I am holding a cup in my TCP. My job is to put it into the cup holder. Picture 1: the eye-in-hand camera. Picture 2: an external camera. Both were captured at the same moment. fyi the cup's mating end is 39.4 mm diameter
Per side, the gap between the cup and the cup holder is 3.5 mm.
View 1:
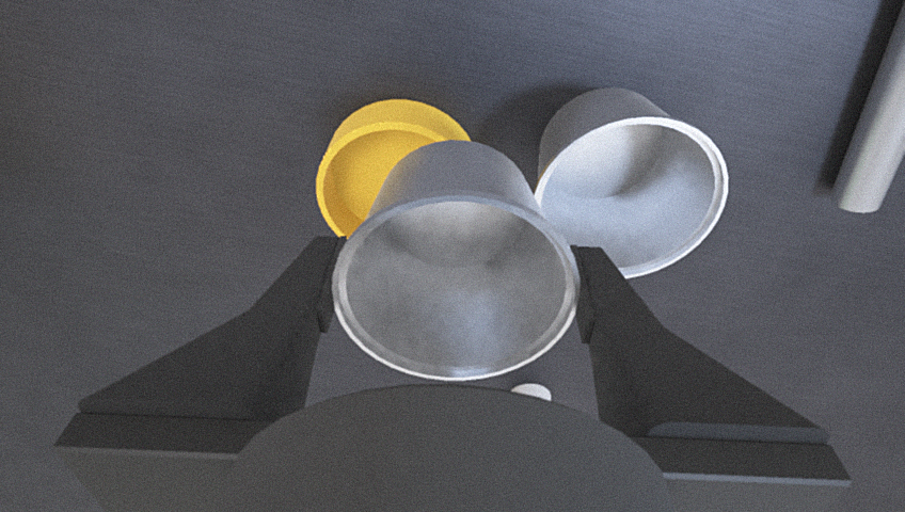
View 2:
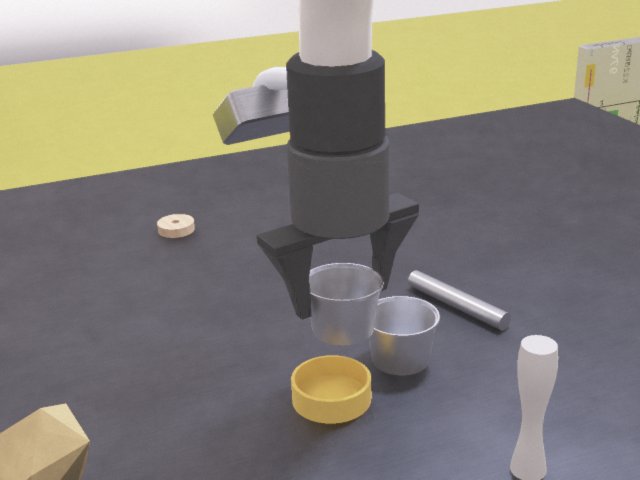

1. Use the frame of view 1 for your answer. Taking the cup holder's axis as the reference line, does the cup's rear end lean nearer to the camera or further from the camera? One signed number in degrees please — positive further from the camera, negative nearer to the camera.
-1
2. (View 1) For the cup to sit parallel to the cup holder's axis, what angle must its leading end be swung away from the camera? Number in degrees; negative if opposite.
-1
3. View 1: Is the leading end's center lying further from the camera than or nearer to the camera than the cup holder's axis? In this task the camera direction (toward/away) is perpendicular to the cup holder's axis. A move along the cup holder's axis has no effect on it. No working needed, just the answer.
Nearer
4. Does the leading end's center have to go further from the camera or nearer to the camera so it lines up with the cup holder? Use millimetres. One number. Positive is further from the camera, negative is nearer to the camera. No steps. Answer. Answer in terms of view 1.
14.0
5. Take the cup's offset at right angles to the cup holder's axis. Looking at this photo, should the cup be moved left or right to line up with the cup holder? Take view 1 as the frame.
It should be moved left.
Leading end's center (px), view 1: [455, 209]
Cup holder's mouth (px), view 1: [398, 199]
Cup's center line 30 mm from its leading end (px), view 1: [455, 285]
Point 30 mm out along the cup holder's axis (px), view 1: [386, 260]
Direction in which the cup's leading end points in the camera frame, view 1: [0.00, -0.61, 0.79]
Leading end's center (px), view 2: [342, 329]
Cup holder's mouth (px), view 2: [331, 377]
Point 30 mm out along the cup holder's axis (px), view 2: [329, 336]
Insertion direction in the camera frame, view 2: [0.03, 0.90, 0.43]
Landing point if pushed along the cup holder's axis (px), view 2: [343, 359]
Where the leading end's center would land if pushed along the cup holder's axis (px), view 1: [456, 166]
